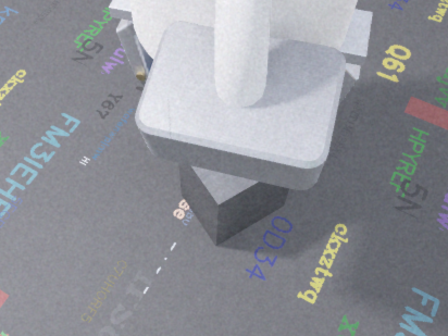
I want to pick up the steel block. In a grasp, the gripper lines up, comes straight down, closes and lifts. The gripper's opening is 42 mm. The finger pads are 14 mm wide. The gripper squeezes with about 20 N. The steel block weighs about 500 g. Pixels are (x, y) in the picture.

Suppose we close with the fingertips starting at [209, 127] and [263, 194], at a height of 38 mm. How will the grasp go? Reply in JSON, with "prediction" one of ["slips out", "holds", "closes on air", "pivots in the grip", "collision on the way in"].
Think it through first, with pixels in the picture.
Way in: clear.
The fingers overlap it by 9 mm from their tips.
Width at the pads: 32 mm
Once gripped, the pads press on it head-on.
Weight: about 500 g
Center of mass: [234, 178], 1 mm horizontally from the middle of where it's gripped
The pads can hold that.
Answer: {"prediction": "holds"}
